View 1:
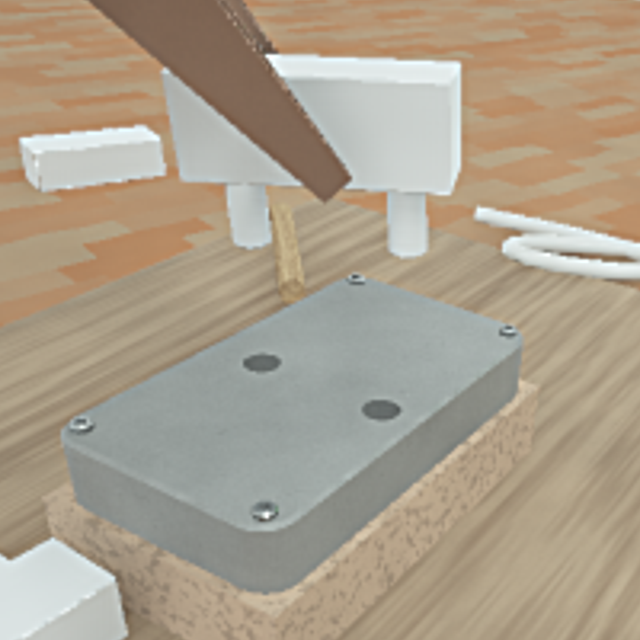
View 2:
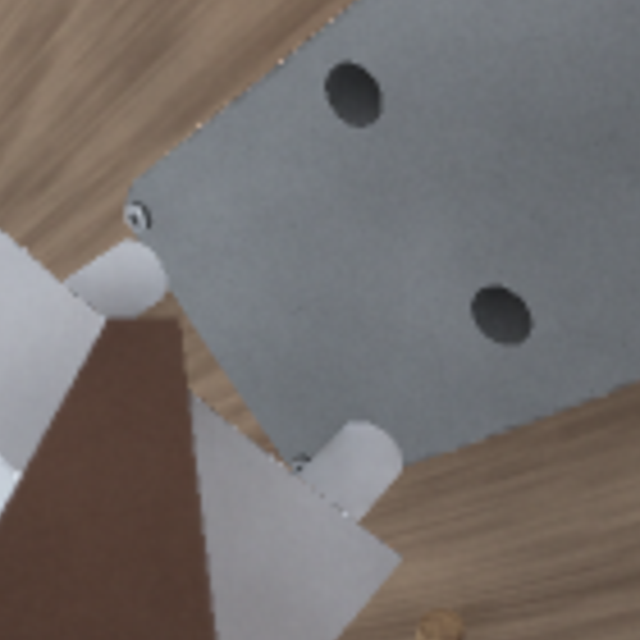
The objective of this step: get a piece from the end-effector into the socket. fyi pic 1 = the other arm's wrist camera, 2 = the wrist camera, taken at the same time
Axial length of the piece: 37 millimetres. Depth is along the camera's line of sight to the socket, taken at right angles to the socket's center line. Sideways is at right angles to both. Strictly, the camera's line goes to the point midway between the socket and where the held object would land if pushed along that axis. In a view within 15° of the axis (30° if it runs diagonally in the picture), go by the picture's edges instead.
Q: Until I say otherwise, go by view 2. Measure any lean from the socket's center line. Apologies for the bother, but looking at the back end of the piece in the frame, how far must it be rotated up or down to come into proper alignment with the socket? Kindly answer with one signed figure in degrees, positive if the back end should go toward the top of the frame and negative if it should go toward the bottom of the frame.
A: +3°
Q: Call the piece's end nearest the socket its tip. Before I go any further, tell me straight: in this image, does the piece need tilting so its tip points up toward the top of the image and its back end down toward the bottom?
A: No
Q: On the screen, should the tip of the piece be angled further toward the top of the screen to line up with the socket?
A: No
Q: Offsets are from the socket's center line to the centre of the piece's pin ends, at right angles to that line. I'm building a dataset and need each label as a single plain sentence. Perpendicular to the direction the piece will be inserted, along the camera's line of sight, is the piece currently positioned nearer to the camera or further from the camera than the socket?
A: It is positioned further from the camera.
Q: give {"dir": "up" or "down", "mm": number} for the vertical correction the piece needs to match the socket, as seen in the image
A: {"dir": "up", "mm": 1.6}
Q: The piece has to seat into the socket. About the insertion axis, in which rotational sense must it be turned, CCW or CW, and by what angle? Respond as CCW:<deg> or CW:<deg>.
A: CW:25
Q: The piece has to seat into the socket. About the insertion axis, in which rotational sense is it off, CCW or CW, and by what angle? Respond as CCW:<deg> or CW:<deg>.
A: CCW:25
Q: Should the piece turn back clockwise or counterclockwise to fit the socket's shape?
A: clockwise
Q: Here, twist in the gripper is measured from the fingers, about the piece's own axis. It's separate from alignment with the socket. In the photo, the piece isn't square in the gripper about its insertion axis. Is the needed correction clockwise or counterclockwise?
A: Counterclockwise
